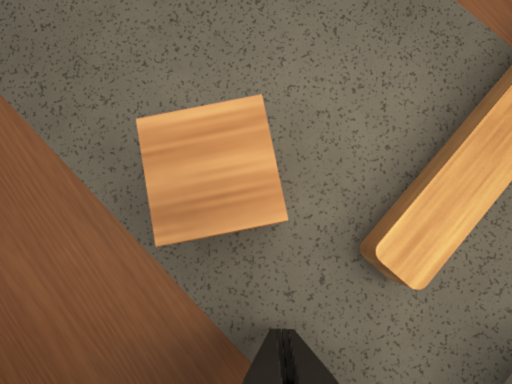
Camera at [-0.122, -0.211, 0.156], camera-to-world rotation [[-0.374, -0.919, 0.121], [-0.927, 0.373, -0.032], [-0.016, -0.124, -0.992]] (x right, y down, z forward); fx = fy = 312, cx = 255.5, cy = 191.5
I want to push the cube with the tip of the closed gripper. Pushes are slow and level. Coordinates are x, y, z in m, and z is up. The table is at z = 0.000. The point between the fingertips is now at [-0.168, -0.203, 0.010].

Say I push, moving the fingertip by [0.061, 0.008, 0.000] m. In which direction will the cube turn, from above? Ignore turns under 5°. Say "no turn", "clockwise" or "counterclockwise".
clockwise
